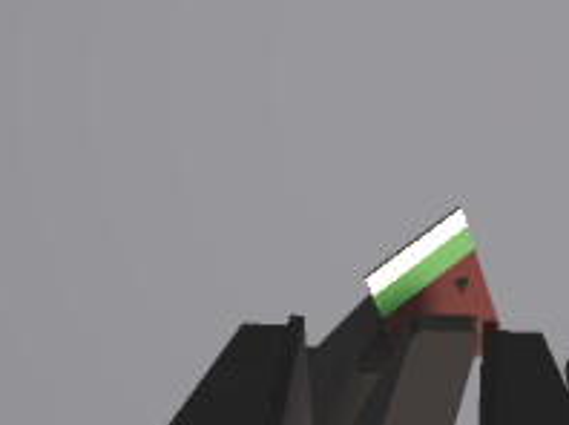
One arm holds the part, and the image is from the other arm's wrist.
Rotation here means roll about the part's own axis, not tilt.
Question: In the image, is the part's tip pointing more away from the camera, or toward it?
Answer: Toward

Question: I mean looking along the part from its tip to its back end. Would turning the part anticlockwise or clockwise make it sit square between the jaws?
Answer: Clockwise
